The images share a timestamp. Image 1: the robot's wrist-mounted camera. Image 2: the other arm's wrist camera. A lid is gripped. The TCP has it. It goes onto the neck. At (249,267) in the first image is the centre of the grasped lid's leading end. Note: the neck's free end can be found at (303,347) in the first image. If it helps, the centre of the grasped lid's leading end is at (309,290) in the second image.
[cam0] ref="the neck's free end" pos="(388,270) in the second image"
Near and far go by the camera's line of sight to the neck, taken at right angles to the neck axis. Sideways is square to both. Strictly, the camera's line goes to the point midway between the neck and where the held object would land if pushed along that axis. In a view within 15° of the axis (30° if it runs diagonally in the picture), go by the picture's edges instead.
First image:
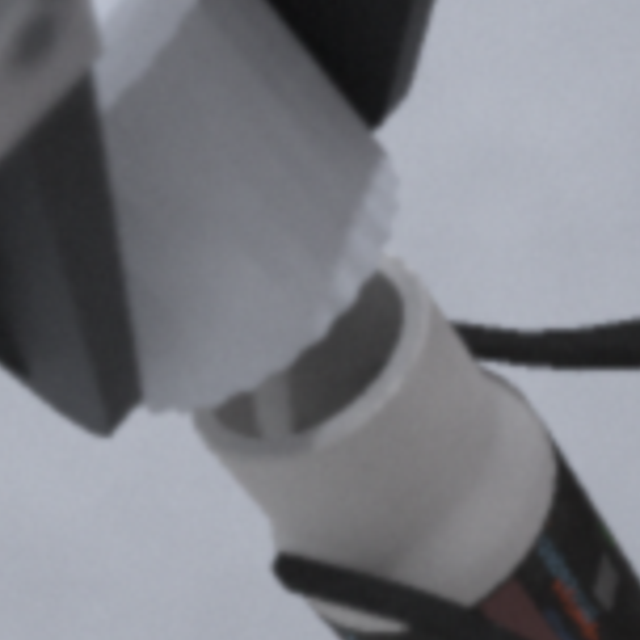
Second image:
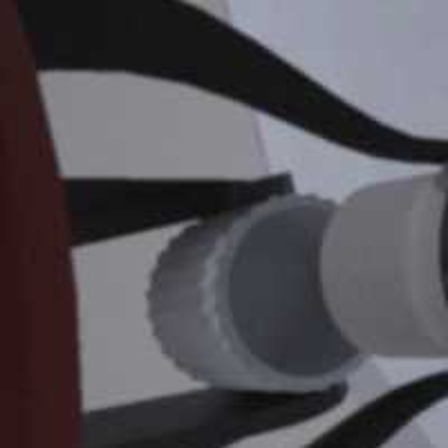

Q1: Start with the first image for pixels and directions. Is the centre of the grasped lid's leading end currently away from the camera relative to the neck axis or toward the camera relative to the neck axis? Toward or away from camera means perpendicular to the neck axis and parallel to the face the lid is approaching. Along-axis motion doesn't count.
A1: Toward
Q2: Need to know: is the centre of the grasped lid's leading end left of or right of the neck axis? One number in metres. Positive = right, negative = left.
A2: 0.0005
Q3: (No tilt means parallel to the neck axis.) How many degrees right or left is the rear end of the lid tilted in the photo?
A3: 6° left.
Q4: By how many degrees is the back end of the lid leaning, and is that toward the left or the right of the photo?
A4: 6°, toward the left.
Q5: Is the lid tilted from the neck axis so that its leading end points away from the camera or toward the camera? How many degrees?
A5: 5 degrees toward
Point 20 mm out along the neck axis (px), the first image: (213,226)
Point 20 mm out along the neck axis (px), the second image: (316,276)
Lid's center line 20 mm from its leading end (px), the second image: (257,297)
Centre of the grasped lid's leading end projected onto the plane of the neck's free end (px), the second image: (370,286)
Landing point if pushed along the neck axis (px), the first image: (324,368)
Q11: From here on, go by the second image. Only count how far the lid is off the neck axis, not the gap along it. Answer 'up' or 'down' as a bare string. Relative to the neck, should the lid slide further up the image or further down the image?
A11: up
